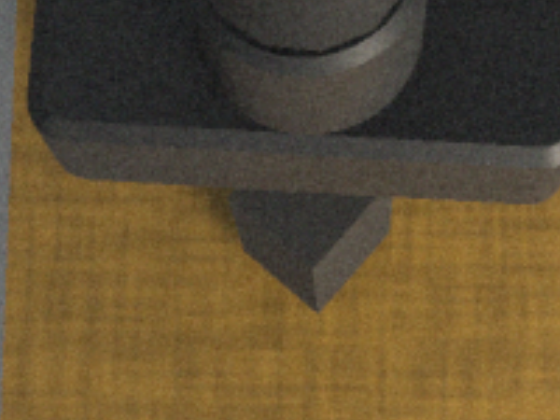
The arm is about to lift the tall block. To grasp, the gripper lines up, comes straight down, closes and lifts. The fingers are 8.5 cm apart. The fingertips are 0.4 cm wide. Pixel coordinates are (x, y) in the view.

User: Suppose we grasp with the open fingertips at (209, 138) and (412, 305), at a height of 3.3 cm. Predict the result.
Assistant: It's held firmly, and lifts cleanly.
